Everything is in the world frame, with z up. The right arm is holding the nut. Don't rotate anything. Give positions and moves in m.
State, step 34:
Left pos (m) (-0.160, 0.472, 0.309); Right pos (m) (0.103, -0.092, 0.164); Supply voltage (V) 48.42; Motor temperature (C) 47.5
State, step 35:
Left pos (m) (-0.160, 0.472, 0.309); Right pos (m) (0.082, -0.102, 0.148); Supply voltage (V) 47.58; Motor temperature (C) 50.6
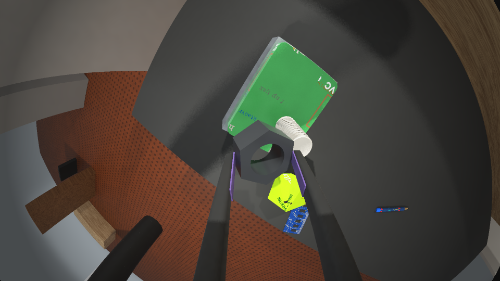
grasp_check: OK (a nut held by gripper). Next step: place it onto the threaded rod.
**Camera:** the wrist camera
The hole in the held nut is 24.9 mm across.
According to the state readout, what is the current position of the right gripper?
(0.082, -0.102, 0.148)
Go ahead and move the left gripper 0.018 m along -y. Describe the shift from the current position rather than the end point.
(0.000, -0.018, 0.000)
